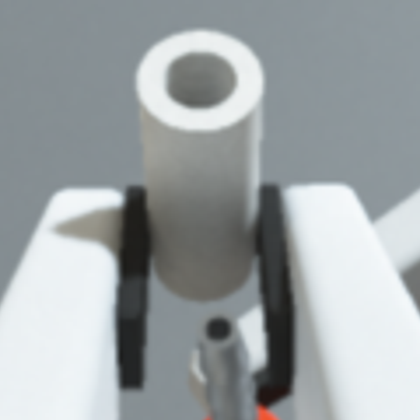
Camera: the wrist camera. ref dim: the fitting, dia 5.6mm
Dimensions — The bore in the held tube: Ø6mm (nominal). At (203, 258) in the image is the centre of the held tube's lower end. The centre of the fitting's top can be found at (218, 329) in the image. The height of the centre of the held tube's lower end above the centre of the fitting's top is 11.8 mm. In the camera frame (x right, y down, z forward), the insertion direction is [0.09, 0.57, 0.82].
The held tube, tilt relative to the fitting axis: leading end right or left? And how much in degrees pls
left, 5 degrees
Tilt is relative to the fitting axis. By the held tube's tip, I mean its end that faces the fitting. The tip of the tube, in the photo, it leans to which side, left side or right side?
left
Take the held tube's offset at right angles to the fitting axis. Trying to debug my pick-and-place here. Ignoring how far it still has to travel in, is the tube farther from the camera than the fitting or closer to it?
Farther
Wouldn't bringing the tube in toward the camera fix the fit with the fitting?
Yes
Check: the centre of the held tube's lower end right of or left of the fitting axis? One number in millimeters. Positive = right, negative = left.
-0.1
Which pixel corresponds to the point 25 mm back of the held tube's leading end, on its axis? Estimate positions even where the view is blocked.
(200, 95)
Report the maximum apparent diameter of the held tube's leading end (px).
103 px
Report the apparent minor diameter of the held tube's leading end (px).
89 px
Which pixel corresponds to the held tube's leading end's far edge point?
(195, 215)
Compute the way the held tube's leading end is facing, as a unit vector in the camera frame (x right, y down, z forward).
[0.01, 0.57, 0.82]
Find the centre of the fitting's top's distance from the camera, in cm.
14.4 cm
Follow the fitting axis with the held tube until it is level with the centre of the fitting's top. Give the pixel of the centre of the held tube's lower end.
(214, 317)
